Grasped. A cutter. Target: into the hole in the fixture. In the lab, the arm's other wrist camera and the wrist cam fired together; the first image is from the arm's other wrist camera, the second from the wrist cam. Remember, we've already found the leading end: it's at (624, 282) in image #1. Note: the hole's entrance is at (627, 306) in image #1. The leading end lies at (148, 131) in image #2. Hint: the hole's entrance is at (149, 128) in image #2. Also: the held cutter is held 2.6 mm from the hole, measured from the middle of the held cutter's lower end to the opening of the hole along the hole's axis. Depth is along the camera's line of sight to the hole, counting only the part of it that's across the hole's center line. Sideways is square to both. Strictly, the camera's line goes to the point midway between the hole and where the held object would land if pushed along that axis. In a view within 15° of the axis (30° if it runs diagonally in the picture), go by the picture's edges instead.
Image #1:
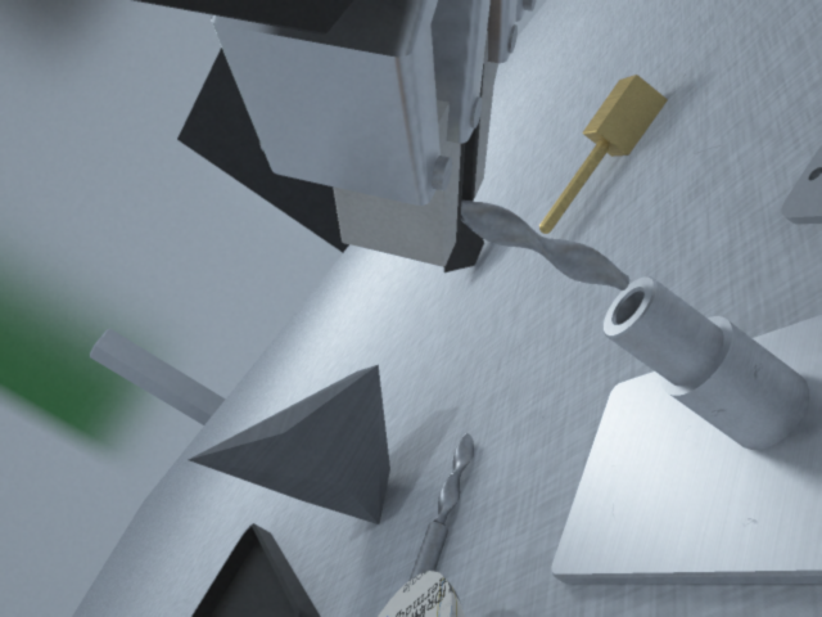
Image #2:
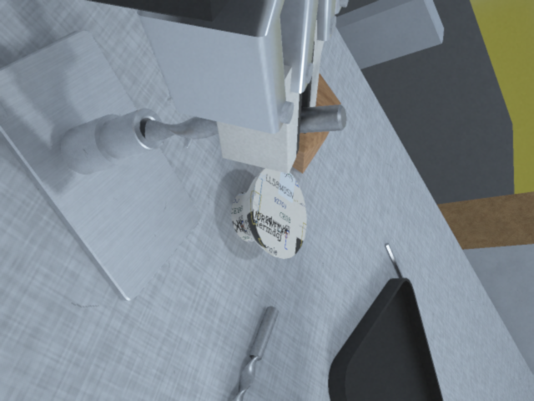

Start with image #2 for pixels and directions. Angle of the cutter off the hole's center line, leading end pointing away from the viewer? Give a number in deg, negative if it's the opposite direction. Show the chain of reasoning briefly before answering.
If it were straight, the cutter would be seen about 44° from end-on
It's seen about 52° from end-on
Its back end leans 52 - 44 = 8° away from the viewer, so its leading end points toward the viewer
=> -8

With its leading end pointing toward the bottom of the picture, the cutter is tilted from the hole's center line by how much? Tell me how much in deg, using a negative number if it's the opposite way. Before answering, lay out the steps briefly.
Leading end at (148, 131)
50 mm back along its center line: (293, 120)
If it were straight, that would be at (275, 89)
The difference has a component of 36.4 px toward the bottom of the picture
At about 3.76 px/mm, that's 36.4 / 3.76 = 9.7 mm
Its back end leans asin(9.7 / 50) = 11° that way, so its leading end points toward the top of the picture
=> -11

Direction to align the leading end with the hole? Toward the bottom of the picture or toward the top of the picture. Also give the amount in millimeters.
0.5 mm up

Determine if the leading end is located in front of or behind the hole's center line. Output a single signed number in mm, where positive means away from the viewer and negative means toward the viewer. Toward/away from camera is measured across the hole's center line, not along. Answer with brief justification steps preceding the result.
Image #2: leading end at (148, 131), hole at (149, 128)
Image #1: leading end at (624, 282), hole at (627, 306)
Let g be the gap along the axis, d the offset away from image #2's camera, and s the offset downward in image #2
s ≈ 0.5 mm
In image #2 it looks -0.8 mm out along the axis: 0.69 g + 0.72 d = -0.8
In image #1 it looks 3.2 mm out along the axis: 0.91 g - 0.17 d + 0.38 s = 3.2
Solving: g = 2.6 mm, d = -3.6 mm
=> -3.6
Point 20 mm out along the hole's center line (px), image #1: (544, 245)
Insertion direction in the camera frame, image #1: [0.81, 0.55, 0.21]
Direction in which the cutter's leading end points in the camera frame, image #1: [0.91, 0.41, 0.05]
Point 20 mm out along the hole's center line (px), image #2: (193, 114)
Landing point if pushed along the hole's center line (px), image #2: (142, 132)
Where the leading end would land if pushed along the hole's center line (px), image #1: (634, 290)
